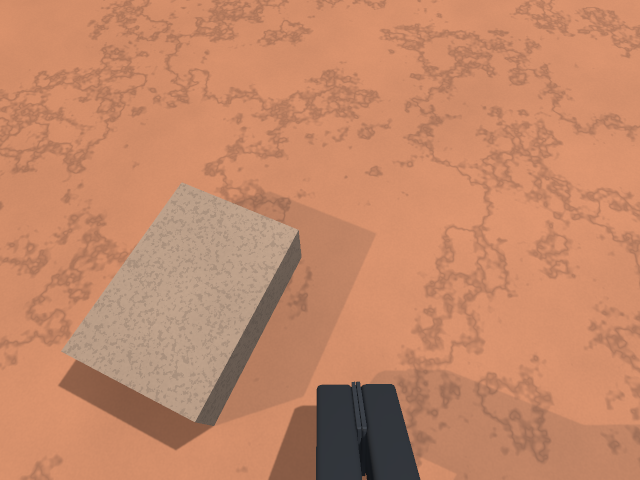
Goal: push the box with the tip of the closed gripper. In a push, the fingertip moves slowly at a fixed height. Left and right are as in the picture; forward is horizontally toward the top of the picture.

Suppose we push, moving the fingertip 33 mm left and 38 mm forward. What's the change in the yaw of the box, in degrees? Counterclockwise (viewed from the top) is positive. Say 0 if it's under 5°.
21

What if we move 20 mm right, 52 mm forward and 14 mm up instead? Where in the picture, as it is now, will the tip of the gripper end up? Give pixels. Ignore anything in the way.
(413, 230)
